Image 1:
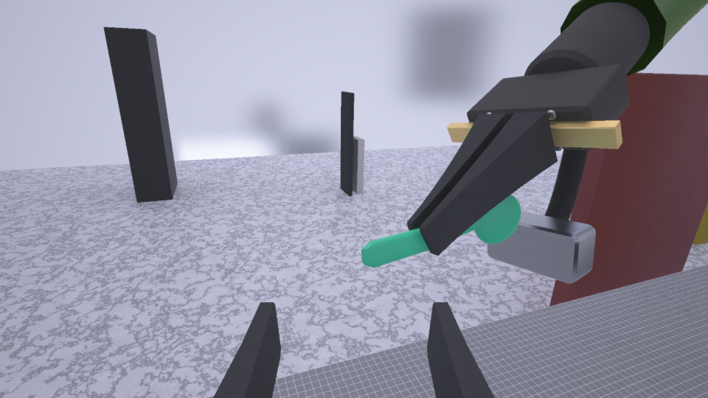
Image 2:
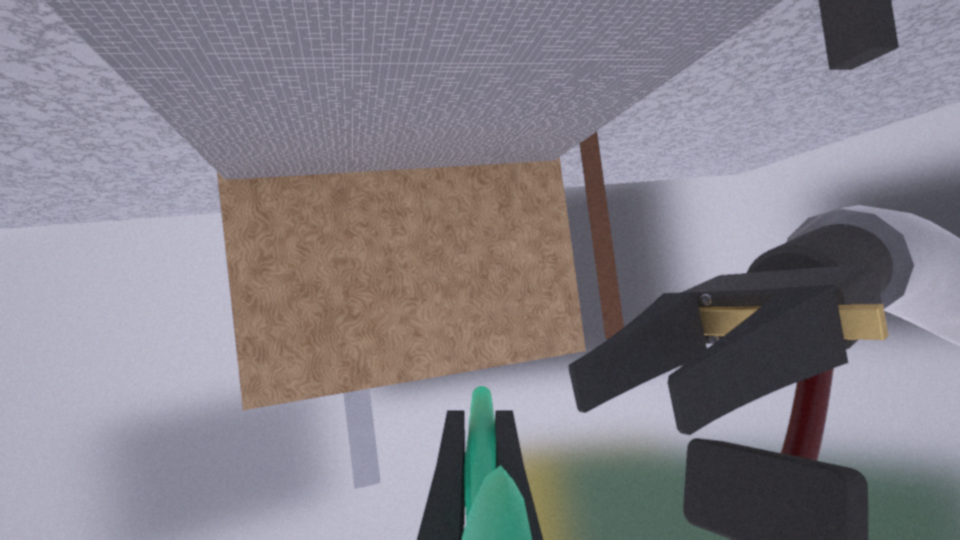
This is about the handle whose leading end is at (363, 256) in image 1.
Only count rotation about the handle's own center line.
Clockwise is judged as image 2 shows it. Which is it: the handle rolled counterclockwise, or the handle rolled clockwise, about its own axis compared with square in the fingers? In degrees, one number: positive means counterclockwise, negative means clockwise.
-6.8
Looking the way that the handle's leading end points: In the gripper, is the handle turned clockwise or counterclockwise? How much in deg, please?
6.8 degrees clockwise
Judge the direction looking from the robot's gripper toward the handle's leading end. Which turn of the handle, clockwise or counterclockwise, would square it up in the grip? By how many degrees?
6.8 degrees counterclockwise
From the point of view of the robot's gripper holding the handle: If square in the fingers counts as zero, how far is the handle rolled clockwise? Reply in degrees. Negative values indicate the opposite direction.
+6.8
